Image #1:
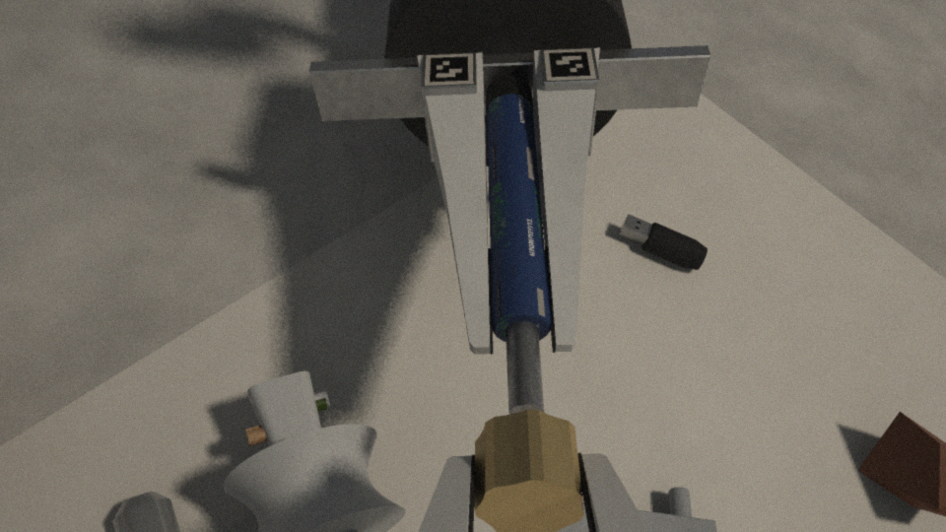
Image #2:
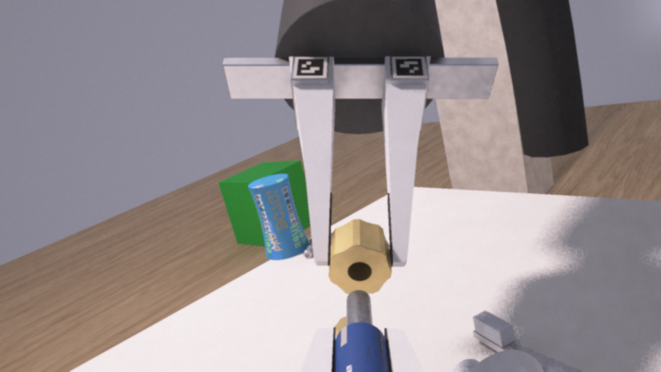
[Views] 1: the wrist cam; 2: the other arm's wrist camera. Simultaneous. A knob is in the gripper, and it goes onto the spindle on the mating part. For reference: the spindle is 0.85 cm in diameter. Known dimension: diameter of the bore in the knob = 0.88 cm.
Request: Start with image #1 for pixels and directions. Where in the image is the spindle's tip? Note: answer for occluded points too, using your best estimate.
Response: [526, 412]

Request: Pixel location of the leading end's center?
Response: [526, 439]

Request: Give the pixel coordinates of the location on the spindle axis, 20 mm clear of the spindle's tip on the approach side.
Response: [531, 495]

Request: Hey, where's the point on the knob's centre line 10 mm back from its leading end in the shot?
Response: [528, 479]

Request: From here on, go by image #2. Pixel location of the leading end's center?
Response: [359, 271]

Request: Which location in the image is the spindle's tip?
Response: [358, 300]

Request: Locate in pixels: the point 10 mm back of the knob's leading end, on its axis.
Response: [359, 255]

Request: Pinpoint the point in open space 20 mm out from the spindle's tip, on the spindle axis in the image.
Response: [357, 272]

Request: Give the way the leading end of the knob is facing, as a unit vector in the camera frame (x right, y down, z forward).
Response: [-0.04, 0.49, -0.87]

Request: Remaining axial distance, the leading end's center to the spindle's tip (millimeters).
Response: 10 mm

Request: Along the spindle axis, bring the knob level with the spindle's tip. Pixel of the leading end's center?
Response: [360, 285]

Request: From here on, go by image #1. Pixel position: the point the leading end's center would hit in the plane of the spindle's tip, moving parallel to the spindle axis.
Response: [524, 401]

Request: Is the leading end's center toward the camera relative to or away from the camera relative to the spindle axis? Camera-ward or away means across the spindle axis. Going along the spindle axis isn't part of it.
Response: toward

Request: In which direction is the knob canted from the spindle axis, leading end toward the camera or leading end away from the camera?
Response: away

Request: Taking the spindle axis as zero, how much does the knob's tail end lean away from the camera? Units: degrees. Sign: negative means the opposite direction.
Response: -9

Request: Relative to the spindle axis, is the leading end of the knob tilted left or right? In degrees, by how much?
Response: 0 degrees

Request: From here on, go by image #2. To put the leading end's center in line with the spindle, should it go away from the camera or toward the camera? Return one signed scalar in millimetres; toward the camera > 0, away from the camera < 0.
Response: -6
